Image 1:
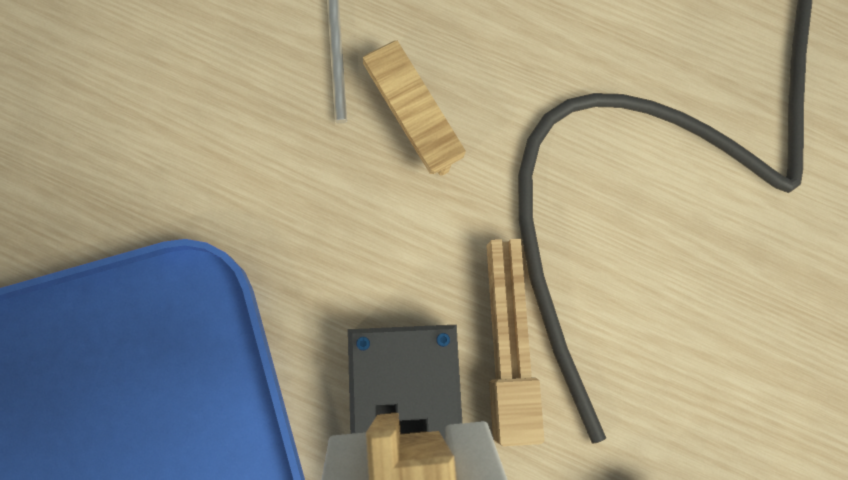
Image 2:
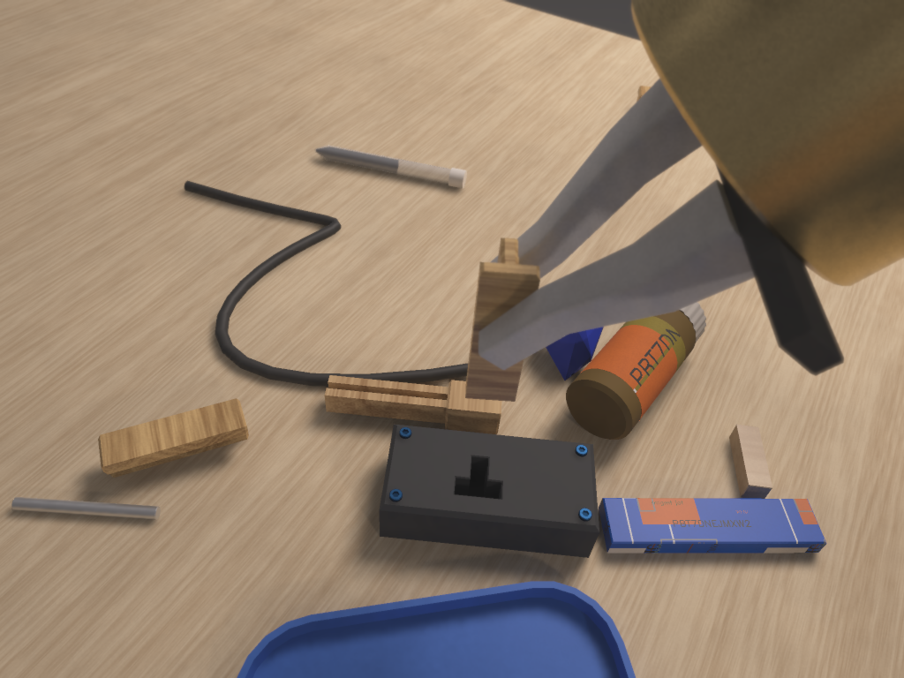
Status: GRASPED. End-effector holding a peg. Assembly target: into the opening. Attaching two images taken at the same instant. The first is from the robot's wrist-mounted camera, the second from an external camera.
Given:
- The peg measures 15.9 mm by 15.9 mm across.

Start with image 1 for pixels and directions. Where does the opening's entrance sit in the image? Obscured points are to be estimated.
(401, 430)
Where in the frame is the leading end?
(409, 442)
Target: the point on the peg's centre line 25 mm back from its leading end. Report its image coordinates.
(410, 454)
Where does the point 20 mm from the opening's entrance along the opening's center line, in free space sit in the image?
(404, 435)
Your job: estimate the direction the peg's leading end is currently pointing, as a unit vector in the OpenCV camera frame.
[-0.03, 0.20, 0.98]
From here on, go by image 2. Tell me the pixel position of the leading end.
(490, 382)
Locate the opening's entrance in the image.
(478, 476)
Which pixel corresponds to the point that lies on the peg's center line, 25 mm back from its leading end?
(498, 331)
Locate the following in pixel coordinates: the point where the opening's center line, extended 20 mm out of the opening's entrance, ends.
(483, 445)
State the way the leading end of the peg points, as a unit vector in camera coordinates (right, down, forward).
[-0.06, 0.66, 0.75]
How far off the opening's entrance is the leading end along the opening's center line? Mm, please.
55.8 mm
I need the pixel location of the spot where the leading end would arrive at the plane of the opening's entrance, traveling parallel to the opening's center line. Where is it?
(475, 475)
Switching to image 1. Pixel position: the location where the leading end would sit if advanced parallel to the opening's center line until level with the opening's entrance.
(401, 426)
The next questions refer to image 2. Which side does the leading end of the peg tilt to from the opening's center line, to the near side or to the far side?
far side
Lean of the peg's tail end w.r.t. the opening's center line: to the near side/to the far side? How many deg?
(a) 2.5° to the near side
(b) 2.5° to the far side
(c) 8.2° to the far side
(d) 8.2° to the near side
a
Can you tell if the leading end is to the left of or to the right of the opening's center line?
left
